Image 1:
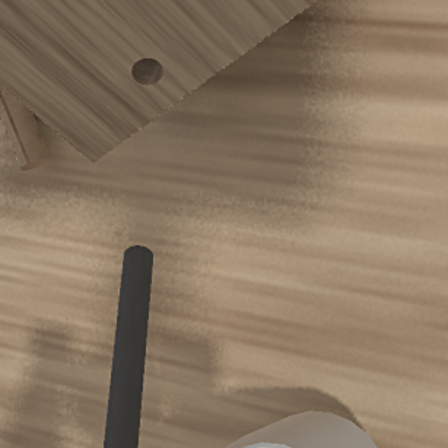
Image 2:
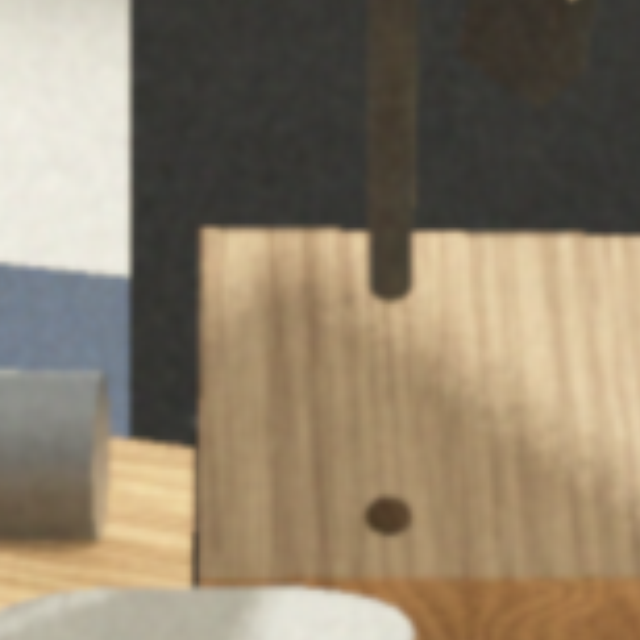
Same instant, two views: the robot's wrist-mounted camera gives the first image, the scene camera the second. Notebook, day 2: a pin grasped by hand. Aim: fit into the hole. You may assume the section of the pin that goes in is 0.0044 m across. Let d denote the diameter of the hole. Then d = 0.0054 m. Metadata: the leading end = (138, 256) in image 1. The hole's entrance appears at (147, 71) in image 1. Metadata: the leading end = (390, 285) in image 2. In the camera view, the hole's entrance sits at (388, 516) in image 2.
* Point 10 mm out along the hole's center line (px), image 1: (146, 107)
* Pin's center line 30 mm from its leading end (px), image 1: (123, 419)
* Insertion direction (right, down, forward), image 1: [0.07, -0.75, 0.66]
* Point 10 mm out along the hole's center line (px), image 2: (393, 464)
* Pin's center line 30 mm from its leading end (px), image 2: (392, 70)
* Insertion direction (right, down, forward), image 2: [-0.14, 0.60, 0.79]
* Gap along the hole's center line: 4.25 cm
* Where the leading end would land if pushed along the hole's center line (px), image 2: (369, 527)
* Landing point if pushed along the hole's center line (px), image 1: (144, 84)

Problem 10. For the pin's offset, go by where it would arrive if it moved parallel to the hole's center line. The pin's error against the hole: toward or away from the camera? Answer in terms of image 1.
Away

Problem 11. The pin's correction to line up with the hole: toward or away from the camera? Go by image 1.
Toward

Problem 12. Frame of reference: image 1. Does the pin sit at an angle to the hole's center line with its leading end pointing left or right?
Right

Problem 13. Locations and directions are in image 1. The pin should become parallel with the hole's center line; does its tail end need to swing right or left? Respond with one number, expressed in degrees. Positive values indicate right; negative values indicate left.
2

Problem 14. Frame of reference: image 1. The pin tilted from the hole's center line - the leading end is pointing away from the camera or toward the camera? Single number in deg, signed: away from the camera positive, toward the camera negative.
-1

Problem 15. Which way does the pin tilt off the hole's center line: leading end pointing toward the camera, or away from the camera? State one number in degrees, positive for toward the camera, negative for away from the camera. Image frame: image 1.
1
